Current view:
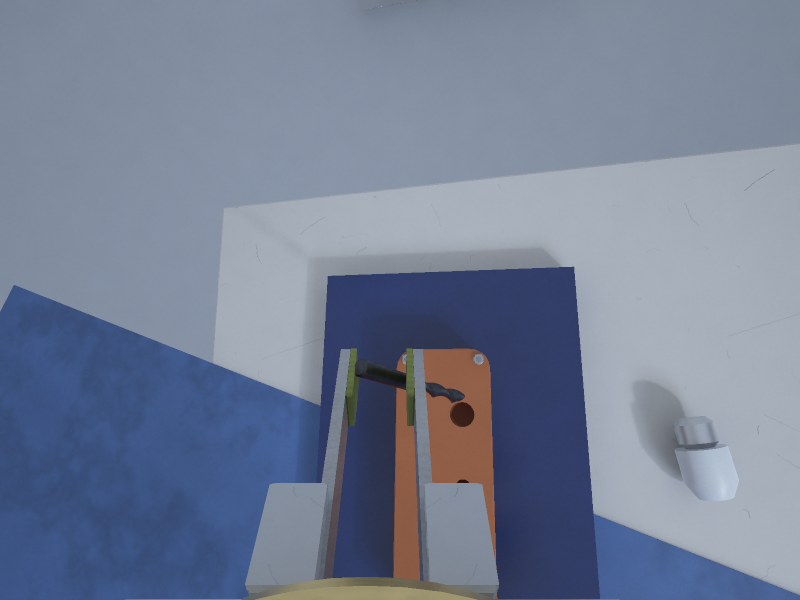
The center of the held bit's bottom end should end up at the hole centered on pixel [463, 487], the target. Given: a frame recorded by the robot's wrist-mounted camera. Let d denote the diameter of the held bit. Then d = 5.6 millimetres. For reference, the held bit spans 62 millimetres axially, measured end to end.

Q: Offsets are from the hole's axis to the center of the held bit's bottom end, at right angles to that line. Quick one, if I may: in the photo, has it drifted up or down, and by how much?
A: Up, 40.3 mm
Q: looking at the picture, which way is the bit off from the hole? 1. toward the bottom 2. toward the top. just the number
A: 2
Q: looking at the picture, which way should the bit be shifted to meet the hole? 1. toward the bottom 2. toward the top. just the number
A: 1
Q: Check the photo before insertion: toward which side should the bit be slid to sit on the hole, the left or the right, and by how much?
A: The left, 1.8 mm
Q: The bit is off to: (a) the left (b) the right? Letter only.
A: b
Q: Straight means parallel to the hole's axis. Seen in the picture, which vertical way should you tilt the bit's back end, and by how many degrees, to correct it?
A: Down, 7°
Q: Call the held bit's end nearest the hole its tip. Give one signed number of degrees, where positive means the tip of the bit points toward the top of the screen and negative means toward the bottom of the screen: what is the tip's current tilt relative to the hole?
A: -7
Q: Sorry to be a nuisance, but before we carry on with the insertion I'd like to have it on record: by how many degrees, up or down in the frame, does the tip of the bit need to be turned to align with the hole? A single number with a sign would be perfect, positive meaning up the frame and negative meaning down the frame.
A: +7°
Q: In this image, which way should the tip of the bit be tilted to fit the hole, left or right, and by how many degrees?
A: Left, 27 degrees
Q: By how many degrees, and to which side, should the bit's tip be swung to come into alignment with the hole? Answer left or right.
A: 27 degrees, left
